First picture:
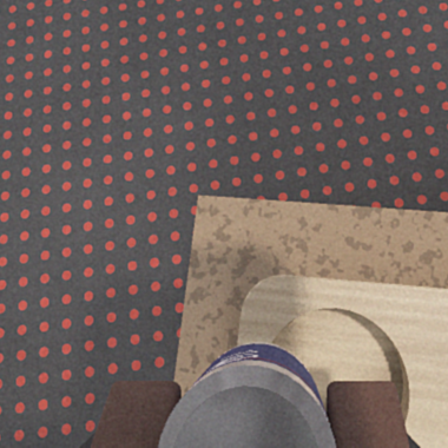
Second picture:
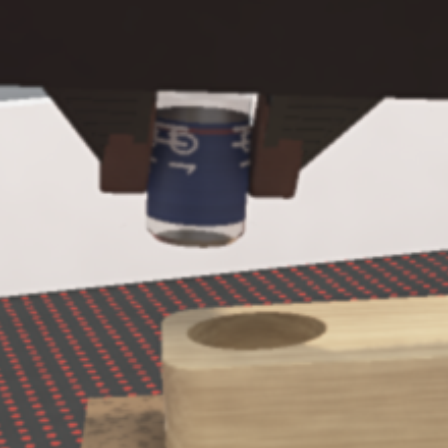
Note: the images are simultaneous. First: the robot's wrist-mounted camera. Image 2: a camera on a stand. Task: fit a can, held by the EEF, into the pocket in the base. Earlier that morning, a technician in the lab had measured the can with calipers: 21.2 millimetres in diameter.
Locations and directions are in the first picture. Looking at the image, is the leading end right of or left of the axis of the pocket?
left
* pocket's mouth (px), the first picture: (333, 388)
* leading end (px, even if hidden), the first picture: (257, 409)
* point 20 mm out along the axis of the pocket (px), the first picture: (331, 406)
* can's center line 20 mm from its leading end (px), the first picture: (251, 440)
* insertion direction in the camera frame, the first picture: [0.10, 0.34, 0.94]
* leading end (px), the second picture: (194, 238)
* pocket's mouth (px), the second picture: (256, 330)
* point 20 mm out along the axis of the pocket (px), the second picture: (252, 239)
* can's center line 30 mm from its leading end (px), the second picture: (201, 98)
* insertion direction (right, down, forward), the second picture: [0.06, 0.97, 0.24]
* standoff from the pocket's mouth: 21.3 mm
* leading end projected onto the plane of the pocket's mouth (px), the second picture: (199, 334)
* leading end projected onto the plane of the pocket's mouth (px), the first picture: (272, 389)
